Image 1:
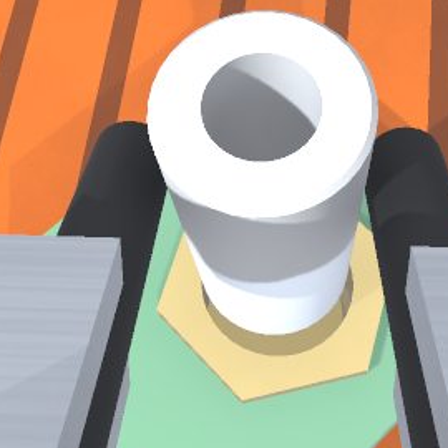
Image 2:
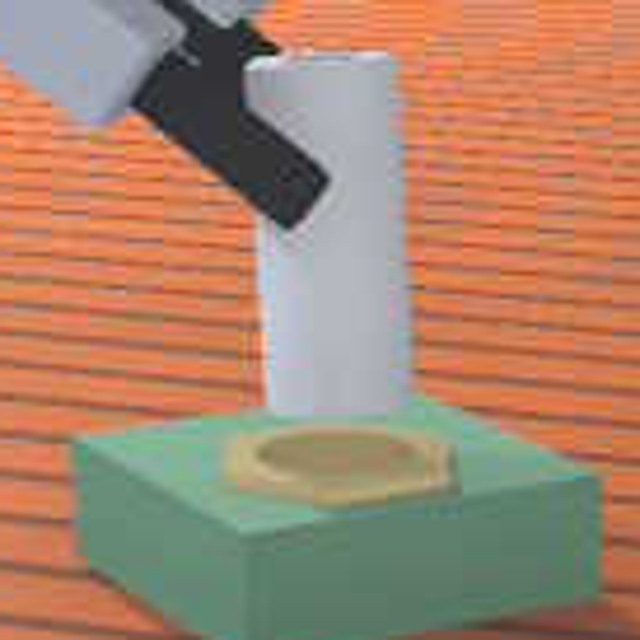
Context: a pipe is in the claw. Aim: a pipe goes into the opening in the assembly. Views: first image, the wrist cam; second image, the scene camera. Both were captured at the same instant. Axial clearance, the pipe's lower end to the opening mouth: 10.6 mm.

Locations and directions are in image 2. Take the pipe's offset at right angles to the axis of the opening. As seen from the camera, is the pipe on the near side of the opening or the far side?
far
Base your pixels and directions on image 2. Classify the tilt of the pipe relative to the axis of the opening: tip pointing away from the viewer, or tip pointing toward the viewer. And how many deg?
Toward, 3°
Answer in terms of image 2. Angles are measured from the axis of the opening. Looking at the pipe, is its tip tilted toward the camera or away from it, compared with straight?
toward
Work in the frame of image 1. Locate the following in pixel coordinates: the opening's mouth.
(277, 281)
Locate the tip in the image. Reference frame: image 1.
(273, 261)
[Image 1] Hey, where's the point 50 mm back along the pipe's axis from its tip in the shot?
(266, 164)
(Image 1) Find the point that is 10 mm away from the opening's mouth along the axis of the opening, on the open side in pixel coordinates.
(278, 265)
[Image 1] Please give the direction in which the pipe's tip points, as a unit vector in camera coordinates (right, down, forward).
[0.07, 0.37, 0.93]
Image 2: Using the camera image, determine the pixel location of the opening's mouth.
(336, 452)
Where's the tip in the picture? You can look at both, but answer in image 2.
(340, 401)
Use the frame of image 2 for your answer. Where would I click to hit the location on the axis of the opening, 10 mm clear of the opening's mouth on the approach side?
(336, 405)
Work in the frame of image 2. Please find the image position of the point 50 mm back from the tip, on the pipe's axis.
(326, 155)
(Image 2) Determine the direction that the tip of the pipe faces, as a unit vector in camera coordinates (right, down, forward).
[0.04, 0.97, 0.23]
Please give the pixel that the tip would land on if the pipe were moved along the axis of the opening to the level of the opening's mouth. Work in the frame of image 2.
(340, 451)
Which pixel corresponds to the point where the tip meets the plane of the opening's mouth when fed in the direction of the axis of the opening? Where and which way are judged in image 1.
(272, 278)
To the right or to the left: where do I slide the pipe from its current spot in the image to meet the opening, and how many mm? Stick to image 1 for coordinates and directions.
To the right, 1.0 mm
